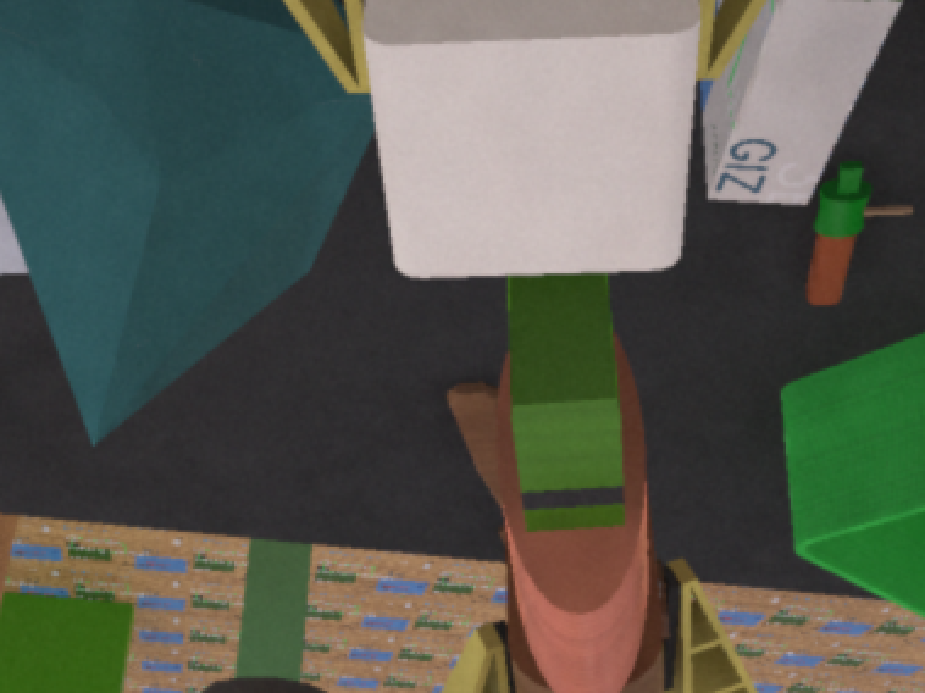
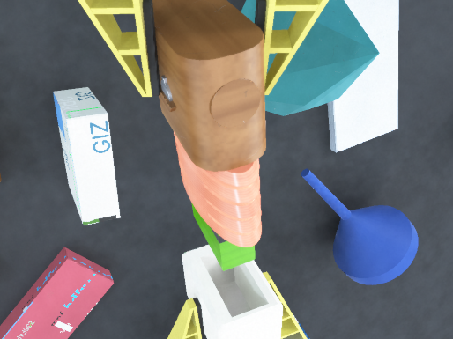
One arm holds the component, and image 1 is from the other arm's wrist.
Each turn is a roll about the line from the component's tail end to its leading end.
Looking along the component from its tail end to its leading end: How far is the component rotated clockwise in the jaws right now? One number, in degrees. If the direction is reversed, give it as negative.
-20.6
